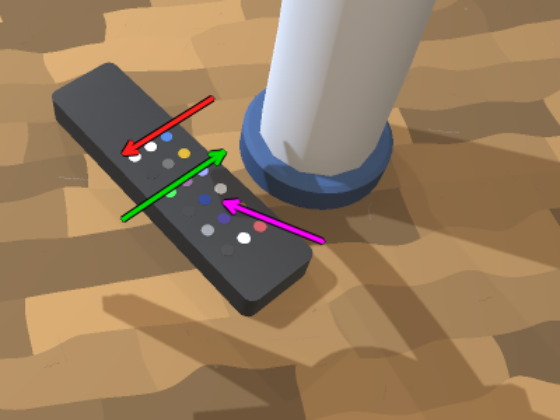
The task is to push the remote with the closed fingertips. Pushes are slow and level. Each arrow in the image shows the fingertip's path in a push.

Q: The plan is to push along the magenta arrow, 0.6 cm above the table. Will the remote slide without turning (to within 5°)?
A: No
